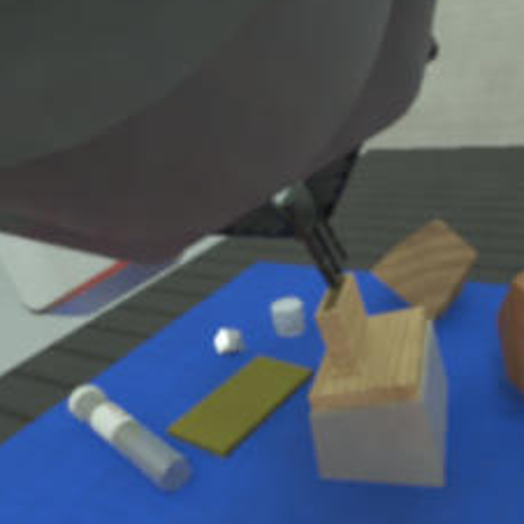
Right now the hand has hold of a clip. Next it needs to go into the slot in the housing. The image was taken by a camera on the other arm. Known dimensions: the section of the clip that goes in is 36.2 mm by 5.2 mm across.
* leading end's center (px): [340, 273]
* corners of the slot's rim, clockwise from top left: [336, 278], [347, 275], [333, 310], [320, 312]
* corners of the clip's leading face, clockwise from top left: [340, 260], [349, 257], [339, 286], [330, 290]
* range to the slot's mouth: 25.7 cm
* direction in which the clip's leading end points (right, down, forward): [0.48, 0.74, 0.47]
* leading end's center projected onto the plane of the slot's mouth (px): [341, 276]
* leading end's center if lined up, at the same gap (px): [333, 289]

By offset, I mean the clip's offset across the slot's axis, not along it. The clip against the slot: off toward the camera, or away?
away

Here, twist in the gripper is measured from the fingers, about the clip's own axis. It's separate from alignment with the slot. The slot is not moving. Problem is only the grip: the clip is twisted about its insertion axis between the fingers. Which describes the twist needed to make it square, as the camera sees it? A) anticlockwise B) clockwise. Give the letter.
A

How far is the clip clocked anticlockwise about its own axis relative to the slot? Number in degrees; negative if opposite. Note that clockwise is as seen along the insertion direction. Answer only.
1

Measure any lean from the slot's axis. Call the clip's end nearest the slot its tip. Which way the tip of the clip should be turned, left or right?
It should be turned to the left.

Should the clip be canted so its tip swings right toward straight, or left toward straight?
Left
